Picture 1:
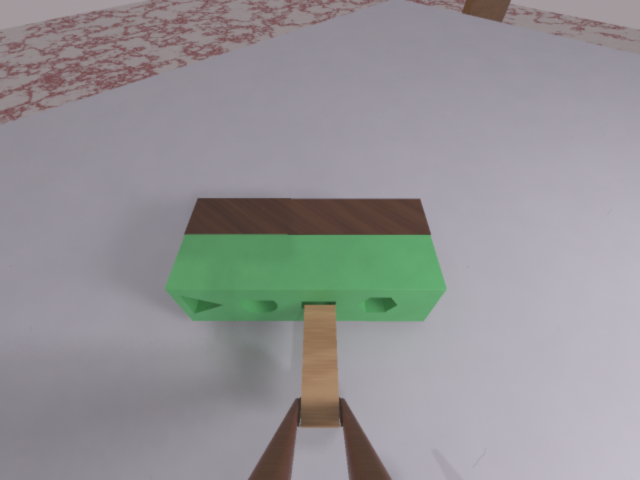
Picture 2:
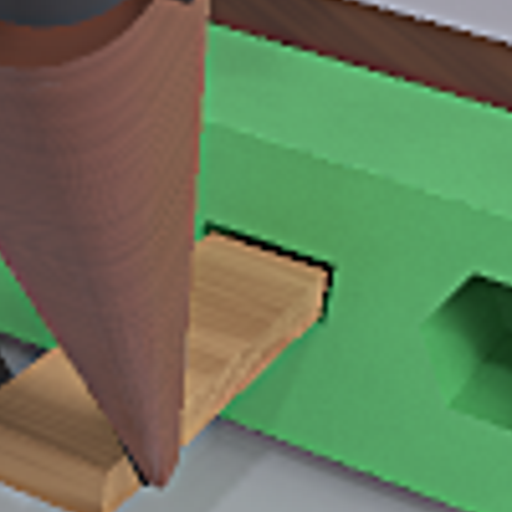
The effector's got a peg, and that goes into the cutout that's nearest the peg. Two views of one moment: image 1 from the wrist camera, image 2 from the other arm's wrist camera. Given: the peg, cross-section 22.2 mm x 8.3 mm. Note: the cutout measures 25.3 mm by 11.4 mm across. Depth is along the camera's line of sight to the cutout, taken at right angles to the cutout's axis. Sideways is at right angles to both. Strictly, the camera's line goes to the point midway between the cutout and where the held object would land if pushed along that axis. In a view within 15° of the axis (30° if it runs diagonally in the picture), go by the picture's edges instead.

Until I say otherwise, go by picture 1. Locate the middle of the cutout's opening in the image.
[318, 305]
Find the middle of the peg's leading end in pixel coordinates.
[319, 307]
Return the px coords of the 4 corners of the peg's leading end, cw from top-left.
[304, 304], [335, 304], [335, 309], [304, 309]
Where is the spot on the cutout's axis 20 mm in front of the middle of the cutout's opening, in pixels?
[318, 331]
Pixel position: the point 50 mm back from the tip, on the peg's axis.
[319, 382]
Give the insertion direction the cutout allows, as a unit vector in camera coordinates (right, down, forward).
[0.00, -0.79, 0.62]
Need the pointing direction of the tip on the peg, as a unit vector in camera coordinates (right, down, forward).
[0.00, -0.79, 0.62]
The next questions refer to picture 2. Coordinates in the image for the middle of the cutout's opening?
[263, 272]
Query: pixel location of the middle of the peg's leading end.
[265, 273]
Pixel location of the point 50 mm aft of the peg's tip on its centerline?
[119, 395]
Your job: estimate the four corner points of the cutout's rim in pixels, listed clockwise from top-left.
[204, 220], [335, 264], [324, 325], [195, 278]
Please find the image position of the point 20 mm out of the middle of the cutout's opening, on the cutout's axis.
[211, 315]
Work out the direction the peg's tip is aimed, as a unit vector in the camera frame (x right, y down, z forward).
[0.40, -0.18, 0.90]
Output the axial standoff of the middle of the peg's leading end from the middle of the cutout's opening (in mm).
2 mm
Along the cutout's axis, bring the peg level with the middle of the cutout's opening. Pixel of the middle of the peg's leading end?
[270, 269]
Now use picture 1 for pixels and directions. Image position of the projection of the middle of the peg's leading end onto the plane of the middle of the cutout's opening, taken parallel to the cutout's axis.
[320, 304]
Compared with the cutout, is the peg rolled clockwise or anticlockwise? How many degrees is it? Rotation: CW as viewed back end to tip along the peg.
0°
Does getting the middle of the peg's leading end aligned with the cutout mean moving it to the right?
No
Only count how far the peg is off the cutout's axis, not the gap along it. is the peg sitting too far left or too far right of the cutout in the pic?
too far right
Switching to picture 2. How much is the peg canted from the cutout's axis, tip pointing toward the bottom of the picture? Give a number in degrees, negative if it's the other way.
0
